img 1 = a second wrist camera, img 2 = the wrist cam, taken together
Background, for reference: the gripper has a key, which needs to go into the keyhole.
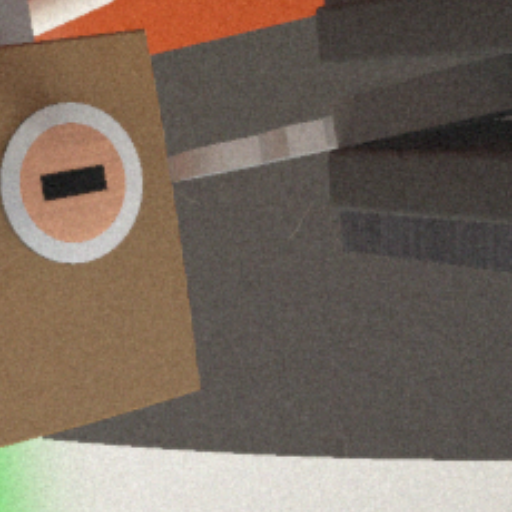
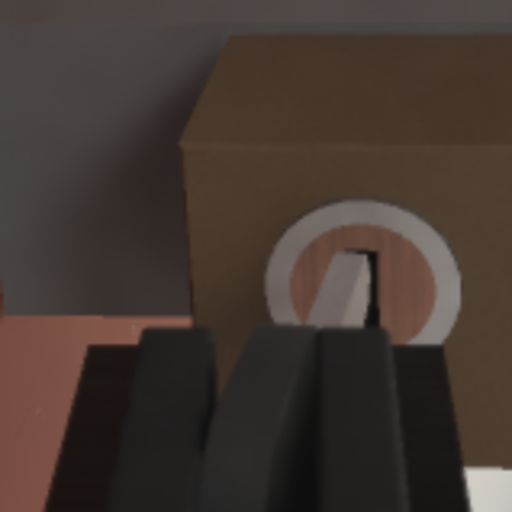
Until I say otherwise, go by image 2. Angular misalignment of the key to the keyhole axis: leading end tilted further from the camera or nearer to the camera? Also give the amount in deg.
Further, 5°
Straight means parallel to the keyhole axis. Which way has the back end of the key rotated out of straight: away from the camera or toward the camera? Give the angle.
Toward the camera, 5°
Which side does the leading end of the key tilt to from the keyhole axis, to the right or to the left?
Right
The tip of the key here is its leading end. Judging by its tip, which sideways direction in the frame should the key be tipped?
Left
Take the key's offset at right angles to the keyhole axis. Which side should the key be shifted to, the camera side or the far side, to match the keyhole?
The far side, 7 mm.
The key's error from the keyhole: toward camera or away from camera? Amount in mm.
Toward camera, 7 mm.
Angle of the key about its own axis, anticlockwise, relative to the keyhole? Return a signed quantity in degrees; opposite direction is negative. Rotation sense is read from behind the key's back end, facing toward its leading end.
-2
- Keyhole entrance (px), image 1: (74, 182)
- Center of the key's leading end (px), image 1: (177, 168)
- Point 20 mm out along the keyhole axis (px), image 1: (165, 172)
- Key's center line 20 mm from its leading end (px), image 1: (304, 139)
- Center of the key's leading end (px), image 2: (354, 285)
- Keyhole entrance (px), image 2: (362, 290)
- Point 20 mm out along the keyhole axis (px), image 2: (347, 398)
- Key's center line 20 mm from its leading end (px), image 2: (320, 381)
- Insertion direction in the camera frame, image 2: [0.10, -0.39, 0.92]
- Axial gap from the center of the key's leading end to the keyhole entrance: 12 mm
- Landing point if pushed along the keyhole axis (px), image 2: (362, 227)
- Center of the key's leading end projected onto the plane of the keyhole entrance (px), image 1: (122, 174)
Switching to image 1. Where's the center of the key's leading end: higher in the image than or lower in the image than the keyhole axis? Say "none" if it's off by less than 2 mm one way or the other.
none
